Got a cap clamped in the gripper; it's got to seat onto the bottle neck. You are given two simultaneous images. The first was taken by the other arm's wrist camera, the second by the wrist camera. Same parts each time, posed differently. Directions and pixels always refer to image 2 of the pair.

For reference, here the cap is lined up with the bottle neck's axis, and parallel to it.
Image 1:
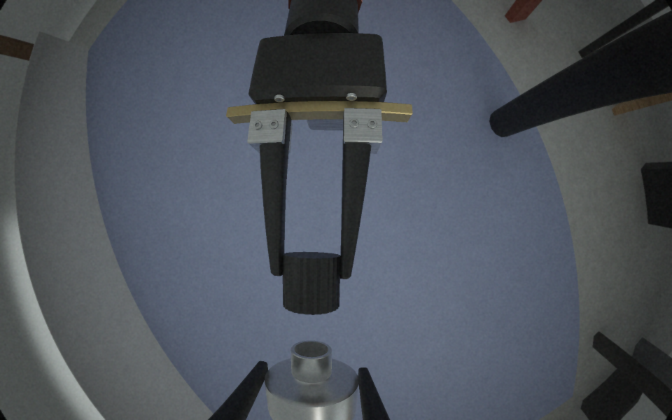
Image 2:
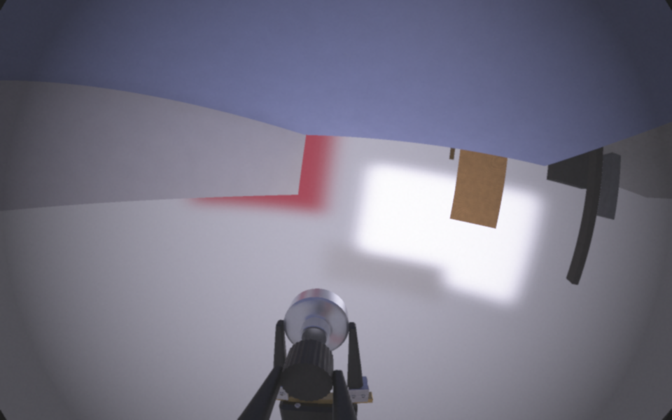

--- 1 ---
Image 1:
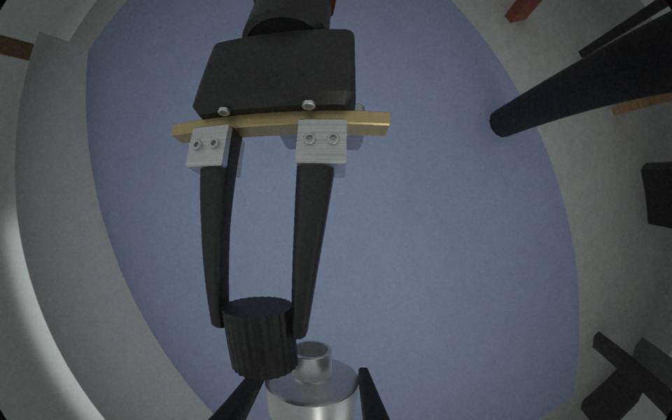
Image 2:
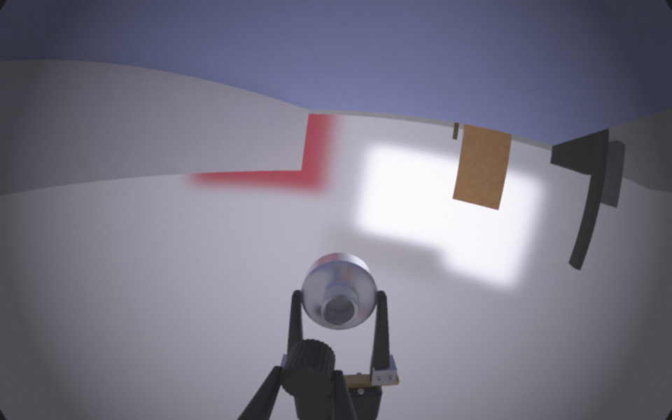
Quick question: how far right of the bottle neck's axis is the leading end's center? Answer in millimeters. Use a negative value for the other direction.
-13.3

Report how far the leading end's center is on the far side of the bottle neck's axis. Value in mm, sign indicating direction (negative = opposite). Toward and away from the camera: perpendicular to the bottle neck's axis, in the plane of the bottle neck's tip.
29.0

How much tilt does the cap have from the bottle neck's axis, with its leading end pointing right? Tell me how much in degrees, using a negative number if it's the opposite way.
4

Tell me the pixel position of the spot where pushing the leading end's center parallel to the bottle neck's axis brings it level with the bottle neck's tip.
(313, 349)
